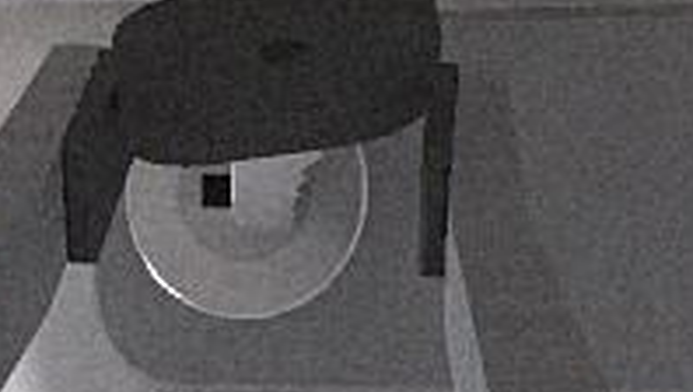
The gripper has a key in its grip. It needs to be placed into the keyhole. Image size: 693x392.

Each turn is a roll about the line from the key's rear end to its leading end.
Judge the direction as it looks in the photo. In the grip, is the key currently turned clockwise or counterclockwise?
Counterclockwise
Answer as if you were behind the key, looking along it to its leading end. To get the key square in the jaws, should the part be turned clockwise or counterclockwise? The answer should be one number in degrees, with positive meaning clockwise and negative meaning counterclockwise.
13.5
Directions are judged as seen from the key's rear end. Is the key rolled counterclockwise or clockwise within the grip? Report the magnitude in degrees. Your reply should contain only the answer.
Counterclockwise, 13.5°
